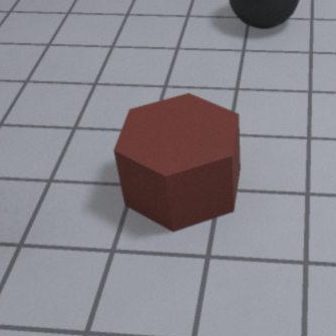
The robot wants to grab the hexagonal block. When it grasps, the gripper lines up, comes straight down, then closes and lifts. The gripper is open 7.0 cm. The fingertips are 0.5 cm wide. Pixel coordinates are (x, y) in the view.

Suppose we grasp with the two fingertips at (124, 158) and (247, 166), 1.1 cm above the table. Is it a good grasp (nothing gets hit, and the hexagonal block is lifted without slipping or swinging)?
Yes.
